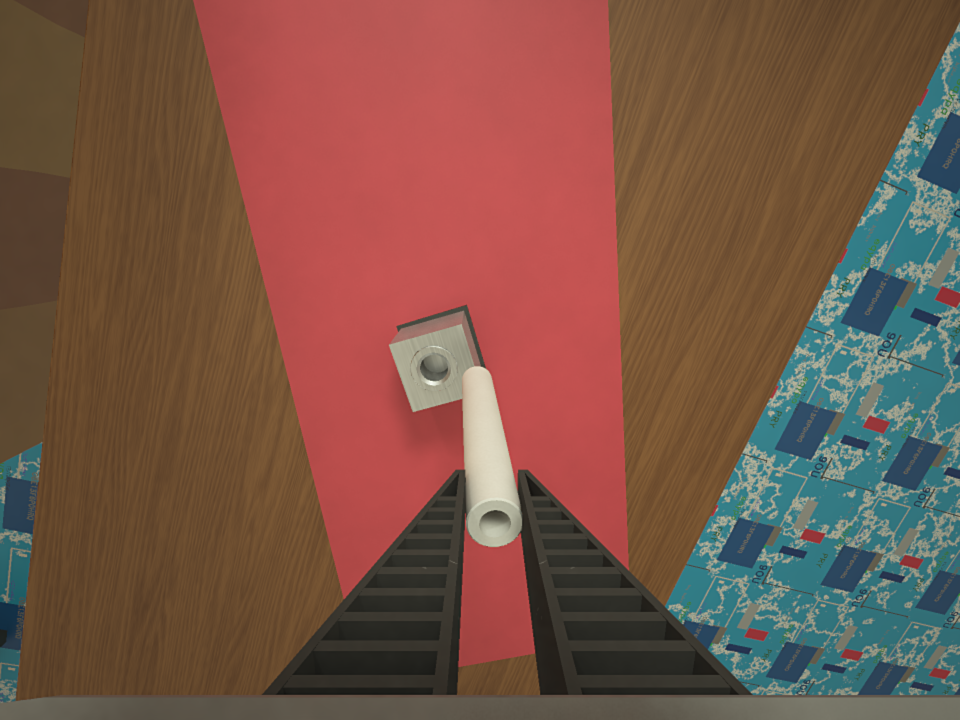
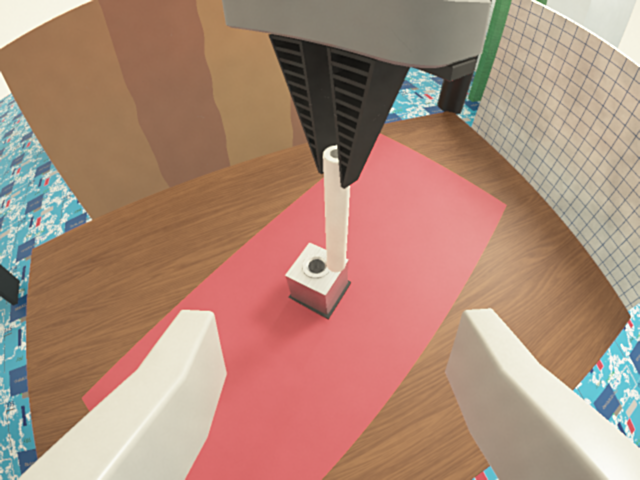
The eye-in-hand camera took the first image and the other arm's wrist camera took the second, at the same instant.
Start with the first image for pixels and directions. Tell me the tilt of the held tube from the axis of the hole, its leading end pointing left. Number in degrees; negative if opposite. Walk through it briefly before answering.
Leading end at [476, 380]
50 mm back along its center line: [481, 418]
If it were straight, that would be at [476, 418]
The difference has a component of 5.5 px right
At about 2.3 px/mm, that's 5.5 / 2.3 = 2.4 mm
Its back end leans asin(2.4 / 50) = 3° that way, so its leading end points left
Answer: +3
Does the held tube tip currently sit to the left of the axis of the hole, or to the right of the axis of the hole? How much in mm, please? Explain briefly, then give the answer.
Leading end at [476, 380], hole at [433, 369]
Gap along the axis ≈ 26.4 mm
Pushed straight in, it lands at [477, 366]
Its miss has a component of 42.3 px right
Scale that way ≈ 1.67 px/mm
Offset = 42.3 / 1.67 = 25.3 mm
Answer: 25.3 mm right
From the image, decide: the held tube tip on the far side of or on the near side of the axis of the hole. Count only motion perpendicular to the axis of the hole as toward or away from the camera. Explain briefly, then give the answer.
The first image: leading end at [476, 380], hole at [433, 369]
The second image: leading end at [336, 264], hole at [316, 265]
Let g be the gap along the axis, d the offset away from the first image's camera, and s the offset to the right in the first image
s ≈ 25.3 mm
In the first image it looks -1.1 mm out along the axis: 0.32 g + 0.94 d - 0.14 s = -1.1
In the second image it looks -1.7 mm out along the axis: 0.56 g - 0.36 d - 0.75 s = -1.7
Solving: g = 26.7 mm, d = -6.5 mm
Answer: near side
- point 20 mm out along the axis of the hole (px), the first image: [430, 380]
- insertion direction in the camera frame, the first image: [0.00, -0.29, 0.96]
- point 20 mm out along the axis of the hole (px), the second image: [314, 253]
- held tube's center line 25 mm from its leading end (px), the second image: [336, 248]
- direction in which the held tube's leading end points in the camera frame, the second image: [0.05, 0.56, 0.83]
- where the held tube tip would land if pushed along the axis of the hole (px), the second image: [336, 279]
